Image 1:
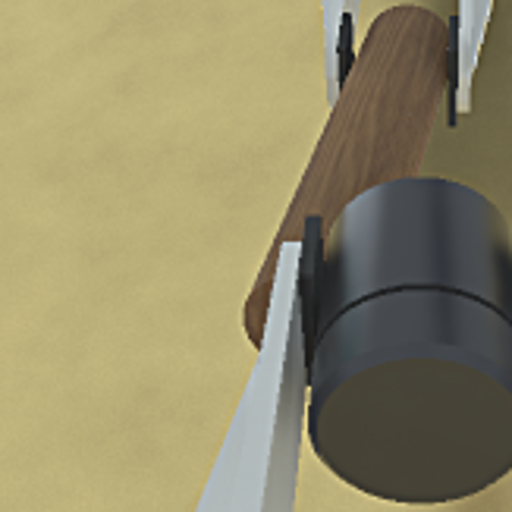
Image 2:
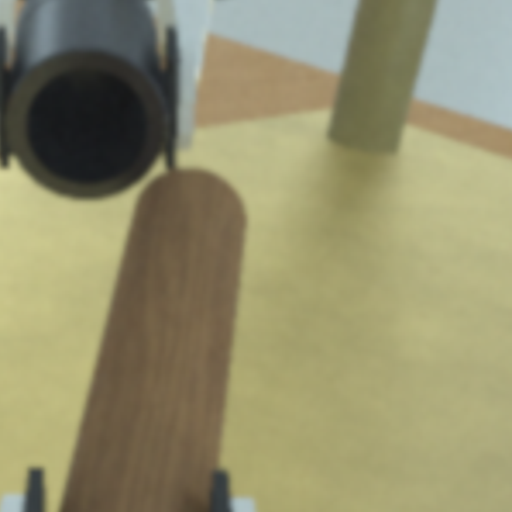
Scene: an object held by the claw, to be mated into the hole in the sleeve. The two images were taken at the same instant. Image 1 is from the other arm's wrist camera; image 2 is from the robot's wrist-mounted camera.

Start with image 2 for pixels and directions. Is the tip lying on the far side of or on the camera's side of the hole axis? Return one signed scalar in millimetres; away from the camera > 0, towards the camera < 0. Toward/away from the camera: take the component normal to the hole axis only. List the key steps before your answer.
Image 2: tip at (189, 220), hole at (87, 128)
Image 1: tip at (305, 327), hole at (420, 255)
Let g be the gap along the axis, d the offset away from image 2's camera, and s the offset to the right in image 2
s ≈ 17.7 mm
In image 2 it looks 16.4 mm out along the axis: 0.44 g + 0.89 d - 0.08 s = 16.4
In image 1 it looks -12.2 mm out along the axis: 0.6 g - 0.8 d + 0.07 s = -12.2
Solving: g = 2.6 mm, d = 18.7 mm
So: 18.7
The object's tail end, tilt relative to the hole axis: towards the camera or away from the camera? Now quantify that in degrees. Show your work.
If it were straight, the object would be seen about 30° from end-on
It's seen about 30° from end-on
Its tail end leans 30 - 30 = 0°
So: 0°
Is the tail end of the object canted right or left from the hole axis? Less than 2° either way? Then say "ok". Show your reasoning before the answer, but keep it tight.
Tip at (189, 220)
50 mm back along its center line: (160, 381)
If it were straight, that would be at (210, 383)
The difference has a component of 49.5 px left
At about 6.29 px/mm, that's 49.5 / 6.29 = 7.9 mm
Its tail end leans asin(7.9 / 50) = 9° that way, so its tip points right
So: Left
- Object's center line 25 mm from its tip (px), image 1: (338, 240)
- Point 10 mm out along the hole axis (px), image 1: (420, 218)
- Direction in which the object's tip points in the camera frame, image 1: [-0.16, 0.61, -0.78]
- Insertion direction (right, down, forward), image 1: [0.00, 0.62, -0.79]
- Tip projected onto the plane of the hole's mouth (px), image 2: (188, 213)
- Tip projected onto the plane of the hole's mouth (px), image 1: (304, 337)
